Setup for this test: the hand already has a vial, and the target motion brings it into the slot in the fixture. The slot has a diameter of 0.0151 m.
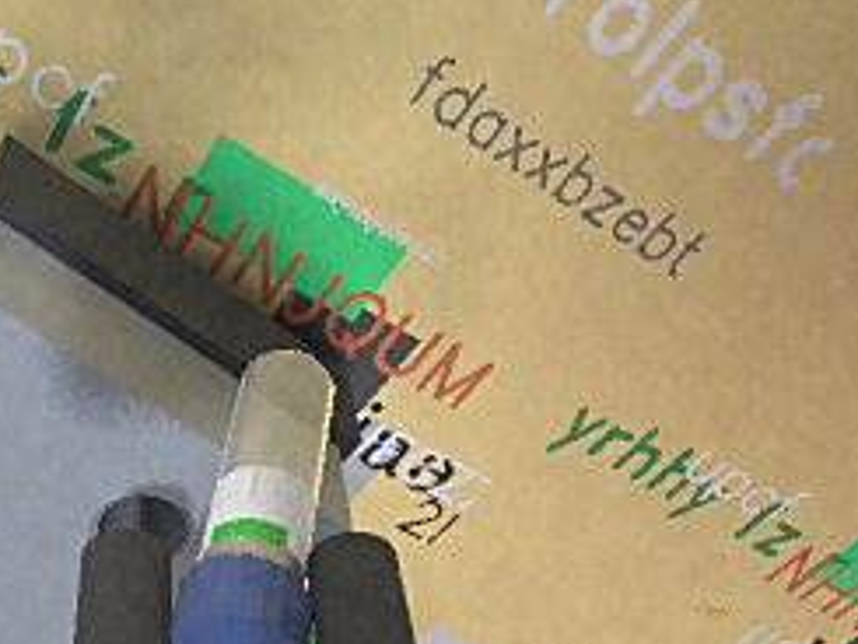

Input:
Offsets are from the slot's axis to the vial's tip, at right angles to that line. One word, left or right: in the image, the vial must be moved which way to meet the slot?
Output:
left

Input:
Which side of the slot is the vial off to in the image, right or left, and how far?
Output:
Right, 23 mm

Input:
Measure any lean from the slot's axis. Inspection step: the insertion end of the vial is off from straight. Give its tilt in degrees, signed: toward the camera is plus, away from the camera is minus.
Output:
5°

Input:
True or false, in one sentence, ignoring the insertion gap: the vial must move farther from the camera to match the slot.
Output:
True, it must move farther from the camera.

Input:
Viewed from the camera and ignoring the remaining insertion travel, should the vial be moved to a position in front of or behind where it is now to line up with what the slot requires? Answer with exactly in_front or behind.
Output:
behind

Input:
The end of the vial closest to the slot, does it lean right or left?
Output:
It leans right.

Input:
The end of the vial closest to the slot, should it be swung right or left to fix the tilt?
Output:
It should be swung left.
